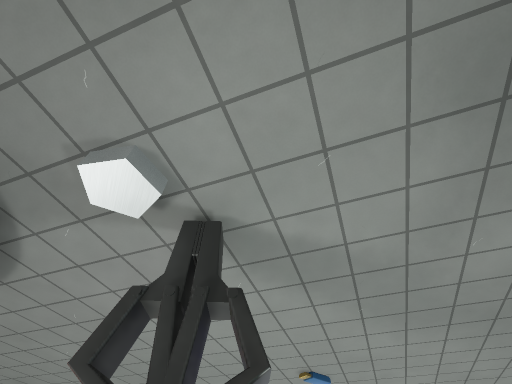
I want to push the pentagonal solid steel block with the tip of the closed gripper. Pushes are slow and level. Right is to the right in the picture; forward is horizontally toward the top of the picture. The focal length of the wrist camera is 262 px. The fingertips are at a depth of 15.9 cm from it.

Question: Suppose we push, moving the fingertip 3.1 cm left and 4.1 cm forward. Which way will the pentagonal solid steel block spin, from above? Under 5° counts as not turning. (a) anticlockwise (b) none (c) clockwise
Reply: a

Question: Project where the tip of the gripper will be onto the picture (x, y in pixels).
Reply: [134, 176]

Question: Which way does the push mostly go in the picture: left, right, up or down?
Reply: left

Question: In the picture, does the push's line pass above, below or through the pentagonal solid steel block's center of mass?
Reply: Above it

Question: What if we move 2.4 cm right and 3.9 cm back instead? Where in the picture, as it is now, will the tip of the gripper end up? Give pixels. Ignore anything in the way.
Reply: [245, 268]
